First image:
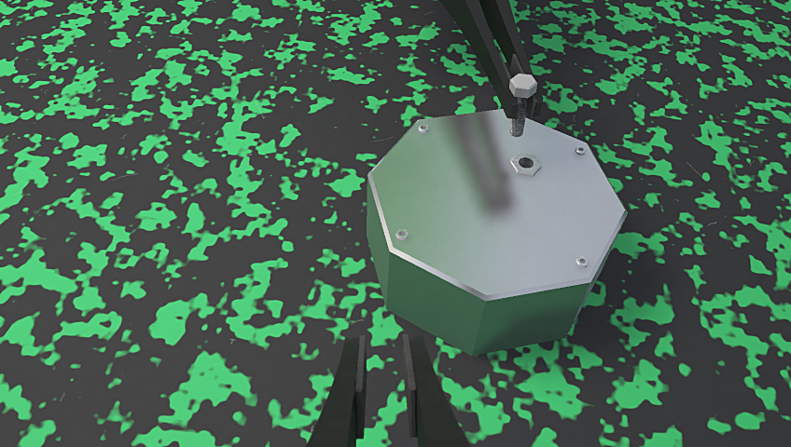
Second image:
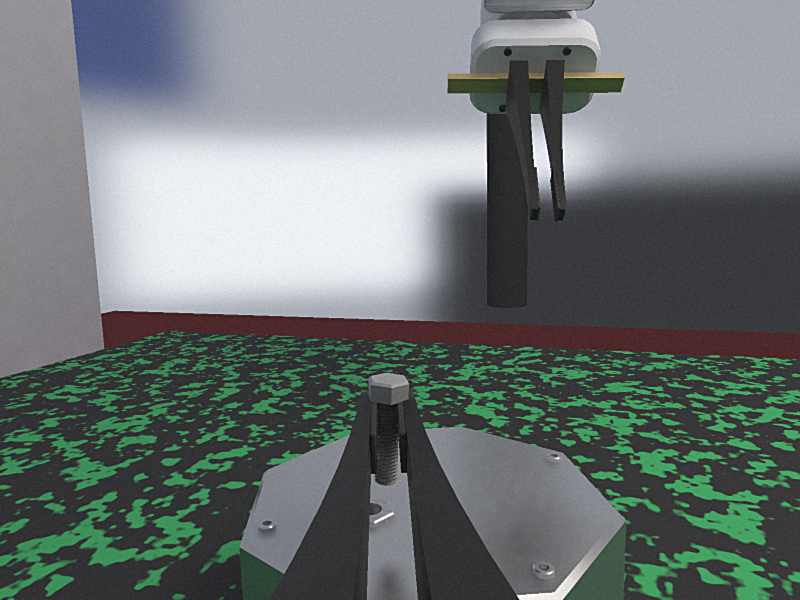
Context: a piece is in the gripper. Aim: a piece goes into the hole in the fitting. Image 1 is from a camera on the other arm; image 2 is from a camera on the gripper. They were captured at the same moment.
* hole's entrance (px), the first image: [526, 162]
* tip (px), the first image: [516, 133]
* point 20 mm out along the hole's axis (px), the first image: [535, 128]
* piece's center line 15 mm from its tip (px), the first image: [520, 104]
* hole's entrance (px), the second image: [369, 509]
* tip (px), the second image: [385, 480]
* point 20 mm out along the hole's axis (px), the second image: [367, 438]
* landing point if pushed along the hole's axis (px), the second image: [386, 522]
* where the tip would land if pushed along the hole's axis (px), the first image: [511, 152]

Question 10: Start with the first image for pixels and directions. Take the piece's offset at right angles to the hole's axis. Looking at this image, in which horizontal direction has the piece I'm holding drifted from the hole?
To the left.

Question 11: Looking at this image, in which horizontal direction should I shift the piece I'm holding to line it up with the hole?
To the right.

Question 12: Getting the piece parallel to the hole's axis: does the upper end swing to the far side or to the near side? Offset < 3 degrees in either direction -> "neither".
neither

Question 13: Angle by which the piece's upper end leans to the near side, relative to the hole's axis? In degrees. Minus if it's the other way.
-1

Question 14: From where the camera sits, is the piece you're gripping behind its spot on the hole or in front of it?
Behind

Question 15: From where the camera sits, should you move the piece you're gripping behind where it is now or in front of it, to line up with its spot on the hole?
In front
